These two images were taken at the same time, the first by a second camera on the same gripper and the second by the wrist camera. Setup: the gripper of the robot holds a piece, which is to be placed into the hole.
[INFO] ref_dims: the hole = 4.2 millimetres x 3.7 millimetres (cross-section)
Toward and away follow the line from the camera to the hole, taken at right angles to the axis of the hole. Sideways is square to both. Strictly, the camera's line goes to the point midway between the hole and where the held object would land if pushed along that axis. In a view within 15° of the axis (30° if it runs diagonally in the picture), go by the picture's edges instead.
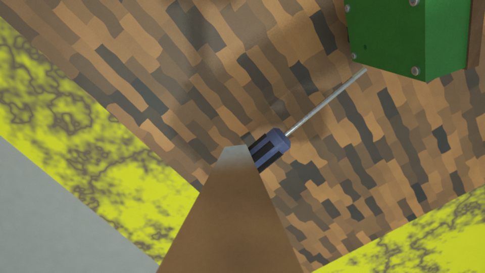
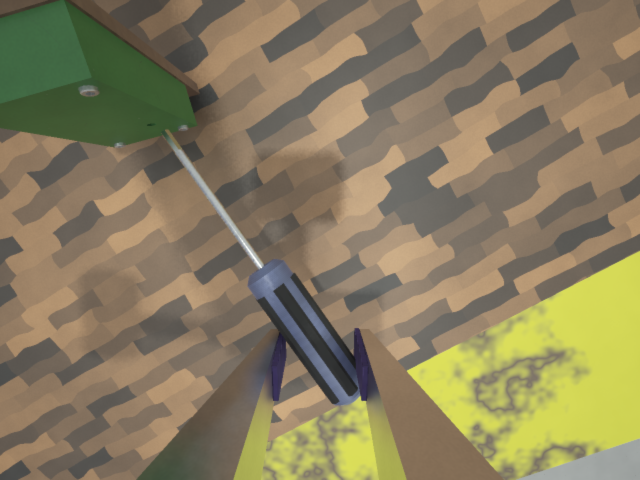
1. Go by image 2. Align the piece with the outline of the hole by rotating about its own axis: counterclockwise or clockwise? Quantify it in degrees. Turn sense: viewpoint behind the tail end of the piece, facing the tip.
Can't tell exactly from this view: probably between 28° clockwise and 21° counterclockwise. I'd look again from closer, or from another side.

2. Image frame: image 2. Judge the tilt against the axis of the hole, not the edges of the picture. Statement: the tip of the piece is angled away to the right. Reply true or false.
false

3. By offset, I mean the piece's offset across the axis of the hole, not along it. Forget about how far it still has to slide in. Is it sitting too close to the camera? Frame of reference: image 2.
Yes

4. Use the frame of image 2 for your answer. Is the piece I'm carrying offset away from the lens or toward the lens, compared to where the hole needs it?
It's offset toward the lens.

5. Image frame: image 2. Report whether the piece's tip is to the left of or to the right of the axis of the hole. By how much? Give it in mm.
4.1 mm right

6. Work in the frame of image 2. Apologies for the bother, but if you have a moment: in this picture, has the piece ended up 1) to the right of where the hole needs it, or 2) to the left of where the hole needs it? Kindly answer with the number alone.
1

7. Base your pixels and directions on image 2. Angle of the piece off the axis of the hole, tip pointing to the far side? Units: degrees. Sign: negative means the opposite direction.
12

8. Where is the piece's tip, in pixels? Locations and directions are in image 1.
(365, 68)

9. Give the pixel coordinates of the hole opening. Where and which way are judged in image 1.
(365, 47)

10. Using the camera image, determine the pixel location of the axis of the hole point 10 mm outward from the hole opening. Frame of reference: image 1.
(351, 52)

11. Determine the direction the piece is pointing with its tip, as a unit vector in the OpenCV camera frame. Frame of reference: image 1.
[0.74, -0.64, -0.18]

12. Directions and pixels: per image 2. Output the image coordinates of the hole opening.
(151, 124)

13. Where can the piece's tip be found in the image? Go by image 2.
(164, 131)

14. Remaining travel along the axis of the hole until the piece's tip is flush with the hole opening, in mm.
7.6 mm

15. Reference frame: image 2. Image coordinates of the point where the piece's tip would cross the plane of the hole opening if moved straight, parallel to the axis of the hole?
(158, 112)

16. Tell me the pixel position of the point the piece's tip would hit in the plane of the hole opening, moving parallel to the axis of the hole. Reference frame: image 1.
(376, 64)
